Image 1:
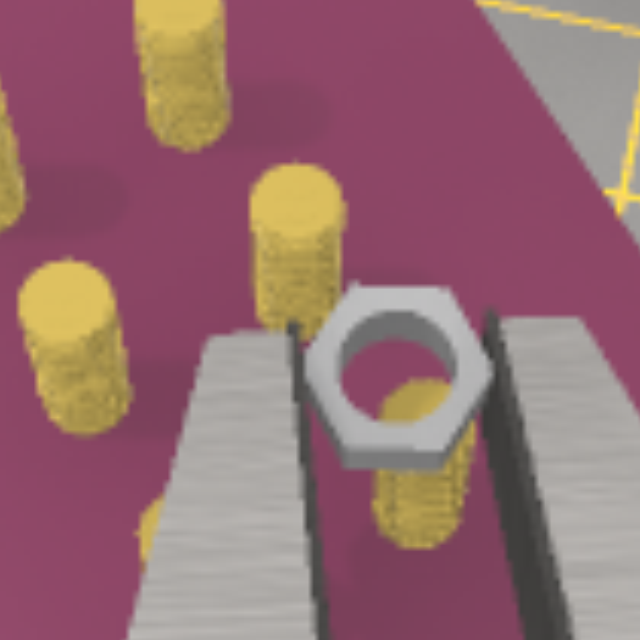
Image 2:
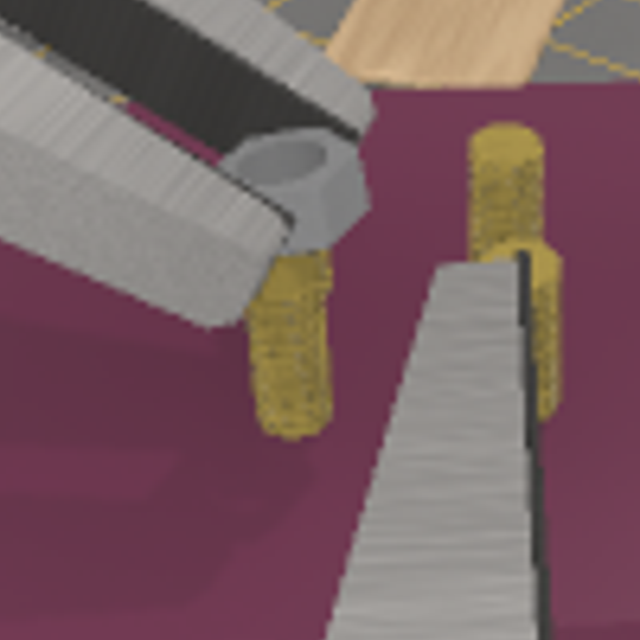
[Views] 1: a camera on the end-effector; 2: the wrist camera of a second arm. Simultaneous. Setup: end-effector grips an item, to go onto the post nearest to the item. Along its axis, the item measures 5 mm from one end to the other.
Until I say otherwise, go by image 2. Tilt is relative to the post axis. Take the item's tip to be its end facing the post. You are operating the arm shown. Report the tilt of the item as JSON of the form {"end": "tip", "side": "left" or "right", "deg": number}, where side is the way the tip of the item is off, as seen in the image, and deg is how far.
{"end": "tip", "side": "right", "deg": 7}
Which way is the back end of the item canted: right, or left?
It's canted left.
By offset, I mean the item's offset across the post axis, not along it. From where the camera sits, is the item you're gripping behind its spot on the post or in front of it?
Behind
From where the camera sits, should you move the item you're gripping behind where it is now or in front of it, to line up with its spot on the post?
In front
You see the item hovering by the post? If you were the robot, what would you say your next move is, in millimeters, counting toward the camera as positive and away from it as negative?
+2 mm
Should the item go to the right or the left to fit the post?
It should go to the left.
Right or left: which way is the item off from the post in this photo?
It's off to the right.
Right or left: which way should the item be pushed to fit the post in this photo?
It should be pushed to the left.
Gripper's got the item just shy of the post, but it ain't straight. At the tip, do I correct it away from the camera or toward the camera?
Away
